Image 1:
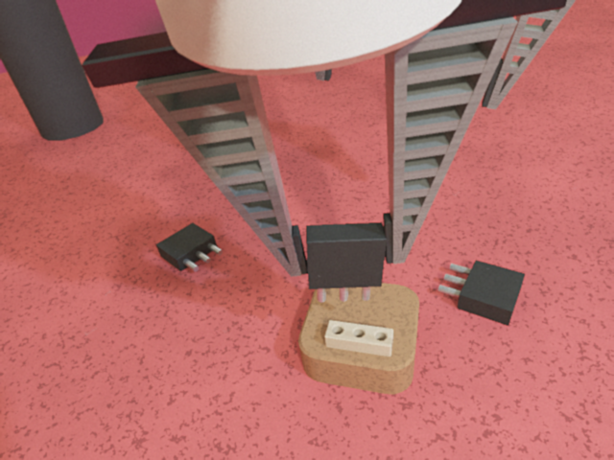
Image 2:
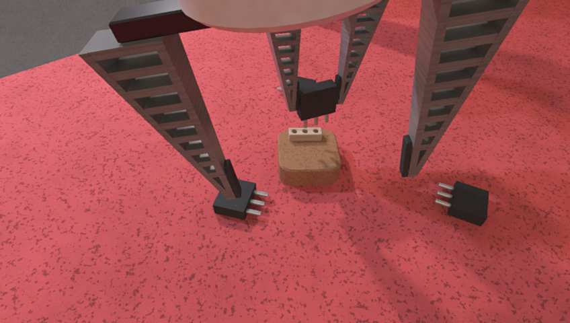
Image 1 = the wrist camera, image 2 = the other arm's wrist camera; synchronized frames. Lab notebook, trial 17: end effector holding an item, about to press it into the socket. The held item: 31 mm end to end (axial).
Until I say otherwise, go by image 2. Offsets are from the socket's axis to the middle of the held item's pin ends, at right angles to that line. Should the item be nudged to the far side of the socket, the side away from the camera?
Yes

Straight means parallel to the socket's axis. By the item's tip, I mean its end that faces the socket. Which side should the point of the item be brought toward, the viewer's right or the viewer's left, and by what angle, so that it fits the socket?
The viewer's left, 4°

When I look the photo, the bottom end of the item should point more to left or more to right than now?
left

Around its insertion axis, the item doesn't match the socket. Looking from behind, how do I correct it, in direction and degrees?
Clockwise by 16°

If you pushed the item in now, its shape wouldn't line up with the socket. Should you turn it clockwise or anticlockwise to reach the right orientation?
Turn it clockwise.

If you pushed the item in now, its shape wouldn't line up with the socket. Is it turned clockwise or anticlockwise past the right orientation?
It's turned anticlockwise past it.

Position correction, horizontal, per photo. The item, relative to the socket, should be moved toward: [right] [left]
Left

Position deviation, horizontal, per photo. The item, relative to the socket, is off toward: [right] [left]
Right
